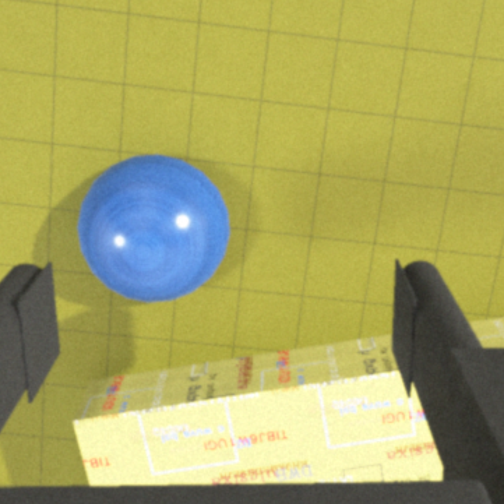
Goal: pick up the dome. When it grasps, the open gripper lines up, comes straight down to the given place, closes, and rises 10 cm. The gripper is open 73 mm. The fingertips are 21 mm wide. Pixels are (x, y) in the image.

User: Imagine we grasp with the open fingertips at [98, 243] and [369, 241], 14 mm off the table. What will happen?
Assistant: A finger hits the dome on the way in.
